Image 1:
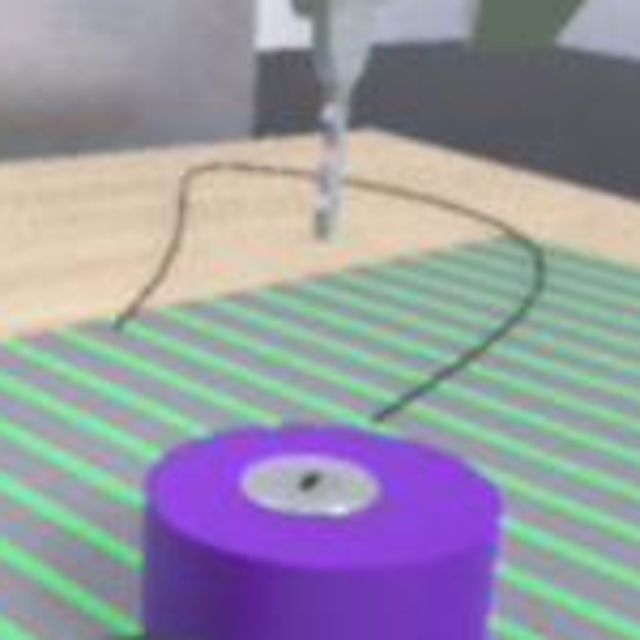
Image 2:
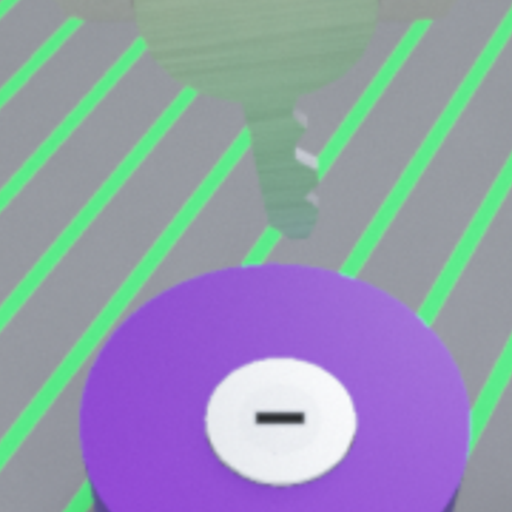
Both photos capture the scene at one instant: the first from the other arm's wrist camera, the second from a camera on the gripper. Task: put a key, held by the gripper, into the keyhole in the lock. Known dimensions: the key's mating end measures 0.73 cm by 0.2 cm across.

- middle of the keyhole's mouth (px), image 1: [309, 481]
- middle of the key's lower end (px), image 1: [322, 241]
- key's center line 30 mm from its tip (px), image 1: [341, 48]
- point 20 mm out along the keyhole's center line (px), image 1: [317, 373]
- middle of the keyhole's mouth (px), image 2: [280, 418]
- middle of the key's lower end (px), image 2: [300, 233]
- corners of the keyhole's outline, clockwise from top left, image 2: [255, 411], [305, 411], [305, 425], [255, 425]
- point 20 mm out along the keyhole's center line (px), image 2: [282, 341]
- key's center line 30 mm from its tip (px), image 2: [266, 53]
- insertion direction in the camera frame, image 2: [0.00, 0.58, 0.82]
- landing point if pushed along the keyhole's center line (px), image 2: [292, 418]
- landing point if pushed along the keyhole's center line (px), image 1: [305, 485]
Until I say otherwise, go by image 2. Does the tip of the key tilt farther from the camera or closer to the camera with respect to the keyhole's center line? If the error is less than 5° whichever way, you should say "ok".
ok
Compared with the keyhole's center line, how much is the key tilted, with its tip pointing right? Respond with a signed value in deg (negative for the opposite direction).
+9
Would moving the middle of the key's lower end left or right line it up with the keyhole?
left
